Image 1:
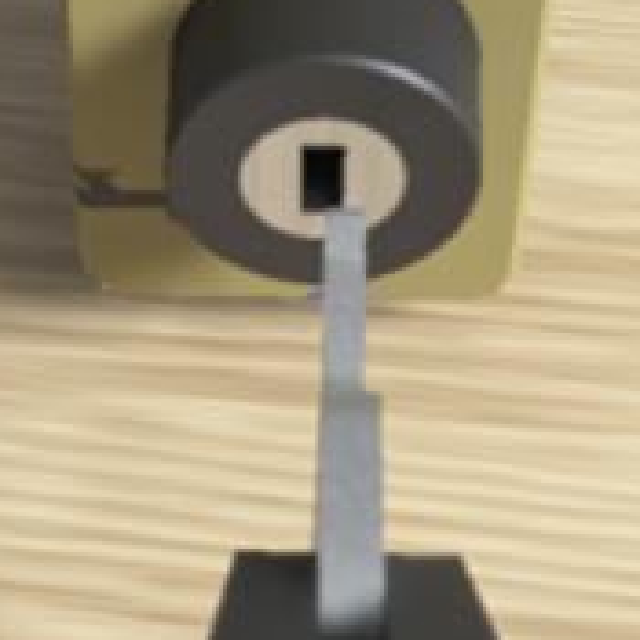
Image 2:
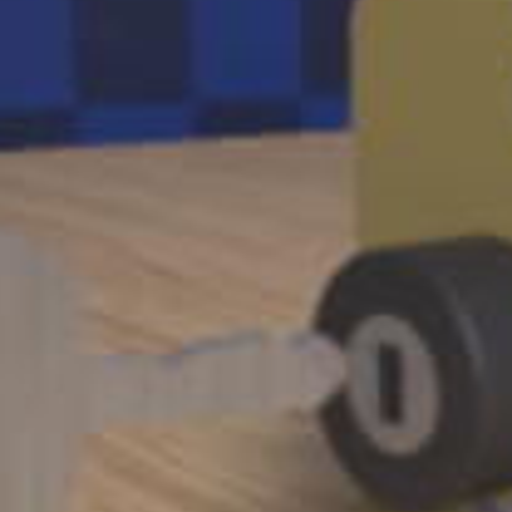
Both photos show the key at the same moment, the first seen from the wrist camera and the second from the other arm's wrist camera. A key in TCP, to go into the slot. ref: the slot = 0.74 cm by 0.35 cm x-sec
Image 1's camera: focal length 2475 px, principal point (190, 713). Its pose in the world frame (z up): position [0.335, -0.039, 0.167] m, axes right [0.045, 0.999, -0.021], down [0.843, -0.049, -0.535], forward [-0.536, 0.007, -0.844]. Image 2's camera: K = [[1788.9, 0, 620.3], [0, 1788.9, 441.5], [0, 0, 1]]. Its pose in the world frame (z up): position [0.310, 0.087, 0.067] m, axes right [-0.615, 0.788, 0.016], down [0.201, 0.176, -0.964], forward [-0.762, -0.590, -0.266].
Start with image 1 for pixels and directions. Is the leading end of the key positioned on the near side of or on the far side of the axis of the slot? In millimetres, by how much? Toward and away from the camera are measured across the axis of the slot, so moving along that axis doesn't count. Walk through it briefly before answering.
Image 1: tip at (344, 218), slot at (322, 179)
Image 2: tip at (337, 363), slot at (390, 384)
Let g be the gap along the axis, d the offset away from image 1's camera, and s the offset to the right in image 1
s ≈ 1.7 mm
In image 1 it looks 2.8 mm out along the axis: 0.71 g + 0.7 d = 2.8
In image 2 it looks -2.8 mm across the axis (down is positive): 0.96 d + 0.28 s = -2.8
Solving: g = 7.3 mm, d = -3.4 mm
Final answer: near side, 3.4 mm
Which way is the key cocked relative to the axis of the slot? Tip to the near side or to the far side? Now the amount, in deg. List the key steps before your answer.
Tip at (344, 218)
30 mm back along its center line: (342, 519)
If it were straight, that would be at (341, 545)
The difference has a component of 24.6 px to the near side
At about 8.87 px/mm, that's 24.6 / 8.87 = 2.8 mm
Its rear end leans asin(2.8 / 30) = 5° that way, so its tip points to the far side
Final answer: far side, 5 degrees
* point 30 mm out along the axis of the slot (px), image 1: (318, 490)
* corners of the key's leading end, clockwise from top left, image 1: (326, 207), (363, 208), (362, 229), (325, 228)
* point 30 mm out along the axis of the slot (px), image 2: (96, 446)
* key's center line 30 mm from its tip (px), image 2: (17, 388)
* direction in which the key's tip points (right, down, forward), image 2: [0.68, -0.10, 0.73]
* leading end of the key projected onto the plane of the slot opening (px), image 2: (401, 350)
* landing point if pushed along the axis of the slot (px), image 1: (345, 148)
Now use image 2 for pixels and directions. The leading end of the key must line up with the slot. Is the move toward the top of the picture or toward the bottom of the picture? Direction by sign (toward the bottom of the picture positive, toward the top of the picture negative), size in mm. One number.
2.8
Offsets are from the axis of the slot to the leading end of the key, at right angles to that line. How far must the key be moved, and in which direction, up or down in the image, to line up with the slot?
2.8 mm down
